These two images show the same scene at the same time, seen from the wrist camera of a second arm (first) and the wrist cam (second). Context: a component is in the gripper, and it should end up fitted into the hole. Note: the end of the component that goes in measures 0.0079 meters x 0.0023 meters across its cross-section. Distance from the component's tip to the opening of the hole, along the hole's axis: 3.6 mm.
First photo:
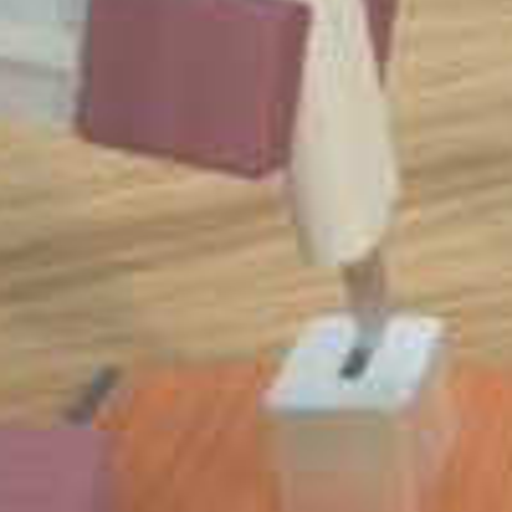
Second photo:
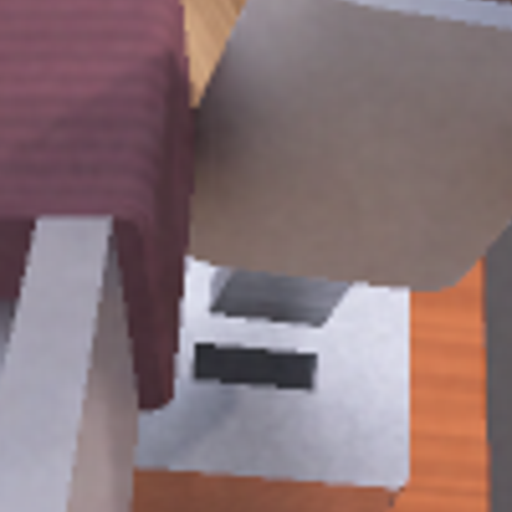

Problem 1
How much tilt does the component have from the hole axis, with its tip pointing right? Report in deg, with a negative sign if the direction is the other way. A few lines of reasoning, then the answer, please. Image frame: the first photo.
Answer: Tip at (376, 331)
30 mm back along its center line: (320, 76)
If it were straight, that would be at (343, 66)
The difference has a component of 24.9 px left
At about 9.85 px/mm, that's 24.9 / 9.85 = 2.5 mm
Its upper end leans asin(2.5 / 30) = 5° that way, so its tip points right
=> 5
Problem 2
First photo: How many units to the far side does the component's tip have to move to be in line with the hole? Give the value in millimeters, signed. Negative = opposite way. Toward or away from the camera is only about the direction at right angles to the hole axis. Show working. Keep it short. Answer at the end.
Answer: The first photo: tip at (376, 331), hole at (355, 361)
The second photo: tip at (265, 306), hole at (255, 366)
Let g be the gap along the axis, d the offset away from the first photo's camera, and s the offset to the right in the first photo
s ≈ 2.7 mm
In the first photo it looks 2.9 mm out along the axis: 0.9 g + 0.44 d = 2.9
In the second photo it looks -0.9 mm across the axis (right is positive): -0.83 d - 0.55 s = -0.9
Solving: g = 3.6 mm, d = -0.7 mm
=> 0.7
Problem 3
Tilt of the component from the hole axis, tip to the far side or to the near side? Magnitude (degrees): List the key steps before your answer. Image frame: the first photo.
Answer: Tip at (376, 331)
30 mm back along its center line: (320, 76)
If it were straight, that would be at (343, 66)
The difference has a component of 5.7 px to the near side
At about 3.24 px/mm, that's 5.7 / 3.24 = 1.8 mm
Its upper end leans asin(1.8 / 30) = 3° that way, so its tip points to the far side
=> 3 degrees to the far side
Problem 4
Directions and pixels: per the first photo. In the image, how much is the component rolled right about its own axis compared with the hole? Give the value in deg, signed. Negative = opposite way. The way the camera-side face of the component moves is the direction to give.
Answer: 1
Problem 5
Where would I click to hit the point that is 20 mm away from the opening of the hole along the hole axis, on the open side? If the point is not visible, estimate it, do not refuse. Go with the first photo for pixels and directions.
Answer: (333, 192)
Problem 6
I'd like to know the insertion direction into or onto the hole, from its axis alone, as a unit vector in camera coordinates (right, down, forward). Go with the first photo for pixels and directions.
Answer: [0.08, 0.84, 0.53]
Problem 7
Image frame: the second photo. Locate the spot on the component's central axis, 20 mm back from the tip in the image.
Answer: (347, 179)
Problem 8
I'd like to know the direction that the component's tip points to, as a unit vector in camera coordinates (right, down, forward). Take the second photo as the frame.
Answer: [-0.30, 0.45, 0.84]
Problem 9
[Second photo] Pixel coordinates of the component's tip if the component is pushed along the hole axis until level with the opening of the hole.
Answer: (256, 329)
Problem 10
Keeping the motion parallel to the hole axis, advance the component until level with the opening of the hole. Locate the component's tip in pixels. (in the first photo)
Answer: (380, 361)
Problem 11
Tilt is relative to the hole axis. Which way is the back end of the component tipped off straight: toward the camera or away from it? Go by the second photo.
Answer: The back end is tipped toward the camera.
